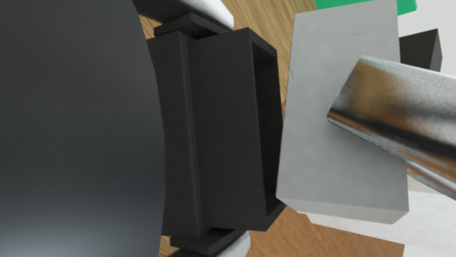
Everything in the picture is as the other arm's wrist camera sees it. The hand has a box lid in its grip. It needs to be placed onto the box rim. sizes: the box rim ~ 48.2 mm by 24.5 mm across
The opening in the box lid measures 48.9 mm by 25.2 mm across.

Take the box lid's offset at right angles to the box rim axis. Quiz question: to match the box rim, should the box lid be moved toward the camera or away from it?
Toward it

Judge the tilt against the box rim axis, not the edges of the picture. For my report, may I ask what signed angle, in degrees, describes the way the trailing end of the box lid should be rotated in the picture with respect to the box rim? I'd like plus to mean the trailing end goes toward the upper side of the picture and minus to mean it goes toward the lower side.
+4°

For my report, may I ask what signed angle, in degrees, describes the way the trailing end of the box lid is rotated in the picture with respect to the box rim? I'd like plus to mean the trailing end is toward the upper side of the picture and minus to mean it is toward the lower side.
-4°

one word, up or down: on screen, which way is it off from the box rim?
up

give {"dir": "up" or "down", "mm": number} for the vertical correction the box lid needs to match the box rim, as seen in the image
{"dir": "down", "mm": 2.4}

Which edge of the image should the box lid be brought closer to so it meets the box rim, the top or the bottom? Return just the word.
bottom
